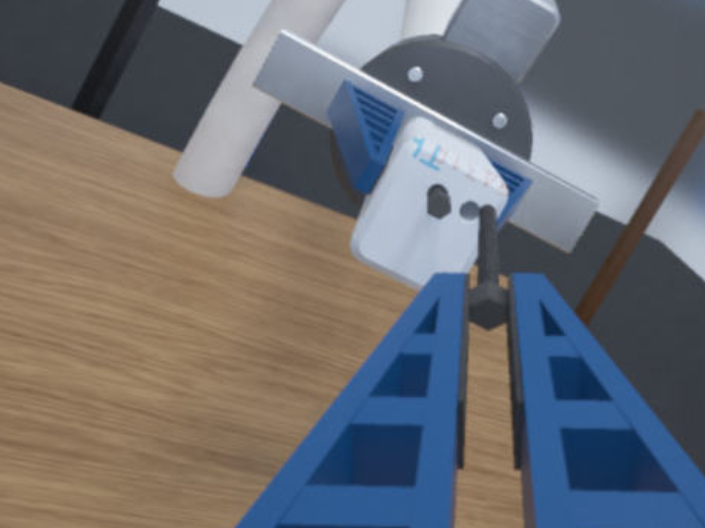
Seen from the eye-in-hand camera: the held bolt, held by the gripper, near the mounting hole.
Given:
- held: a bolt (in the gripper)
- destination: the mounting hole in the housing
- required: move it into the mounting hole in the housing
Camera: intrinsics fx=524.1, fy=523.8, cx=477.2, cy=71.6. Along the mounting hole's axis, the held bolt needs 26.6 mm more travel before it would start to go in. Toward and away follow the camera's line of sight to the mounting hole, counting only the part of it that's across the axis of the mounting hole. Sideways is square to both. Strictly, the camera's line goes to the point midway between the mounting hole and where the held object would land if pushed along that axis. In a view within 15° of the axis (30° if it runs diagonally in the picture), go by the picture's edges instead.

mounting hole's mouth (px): [469, 211]
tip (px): [487, 211]
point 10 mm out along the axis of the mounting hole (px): [475, 226]
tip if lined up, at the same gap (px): [486, 258]
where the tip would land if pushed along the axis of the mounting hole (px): [470, 176]
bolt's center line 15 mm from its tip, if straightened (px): [502, 243]
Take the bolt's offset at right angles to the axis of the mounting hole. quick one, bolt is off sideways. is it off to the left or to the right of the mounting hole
to the right
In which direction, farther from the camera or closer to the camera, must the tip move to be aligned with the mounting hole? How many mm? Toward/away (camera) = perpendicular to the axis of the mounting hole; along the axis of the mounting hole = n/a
7.1 mm farther
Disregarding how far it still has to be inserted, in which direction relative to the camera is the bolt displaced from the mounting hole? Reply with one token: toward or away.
toward
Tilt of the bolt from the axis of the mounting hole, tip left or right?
right
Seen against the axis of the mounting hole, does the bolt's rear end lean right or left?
left
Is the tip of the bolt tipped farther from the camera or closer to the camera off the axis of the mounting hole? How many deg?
9.9 degrees closer
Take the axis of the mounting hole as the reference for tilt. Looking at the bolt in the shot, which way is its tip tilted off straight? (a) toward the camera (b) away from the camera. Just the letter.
a
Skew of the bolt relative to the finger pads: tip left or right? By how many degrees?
0.0 degrees
